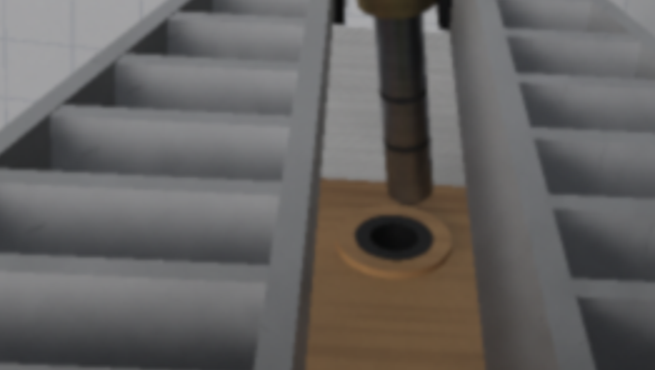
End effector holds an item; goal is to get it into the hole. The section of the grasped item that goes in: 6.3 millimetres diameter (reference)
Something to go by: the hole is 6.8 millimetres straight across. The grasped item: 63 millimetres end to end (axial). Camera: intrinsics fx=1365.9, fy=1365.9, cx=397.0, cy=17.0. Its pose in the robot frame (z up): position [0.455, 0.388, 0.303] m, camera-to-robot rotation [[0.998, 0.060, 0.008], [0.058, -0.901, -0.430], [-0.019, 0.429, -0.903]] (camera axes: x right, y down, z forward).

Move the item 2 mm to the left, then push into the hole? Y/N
No. Swing the item's tail end 7° to the right and 2° away from the viewer, pivoting on its leading end. Then make that move, and guide it straight in.
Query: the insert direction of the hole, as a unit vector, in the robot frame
[0.00, -1.00, 0.00]
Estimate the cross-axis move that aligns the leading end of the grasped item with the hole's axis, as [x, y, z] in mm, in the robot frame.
[-1.9, 0.0, 0.0]
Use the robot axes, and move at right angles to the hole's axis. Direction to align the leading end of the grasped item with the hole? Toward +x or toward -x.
-x
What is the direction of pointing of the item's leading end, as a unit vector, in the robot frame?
[0.12, -0.99, -0.04]
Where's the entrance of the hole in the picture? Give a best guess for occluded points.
(394, 237)
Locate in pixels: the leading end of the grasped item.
(410, 195)
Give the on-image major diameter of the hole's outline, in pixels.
49 px
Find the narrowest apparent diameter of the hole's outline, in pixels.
28 px
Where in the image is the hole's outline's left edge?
(369, 235)
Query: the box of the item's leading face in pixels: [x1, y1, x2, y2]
[394, 186, 426, 205]
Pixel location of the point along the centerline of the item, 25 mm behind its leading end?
(399, 35)
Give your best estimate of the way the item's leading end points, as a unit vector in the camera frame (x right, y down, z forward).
[0.06, 0.89, 0.46]
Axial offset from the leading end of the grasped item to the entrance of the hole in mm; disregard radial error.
7 mm
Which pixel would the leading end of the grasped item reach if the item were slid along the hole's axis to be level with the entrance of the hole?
(407, 237)
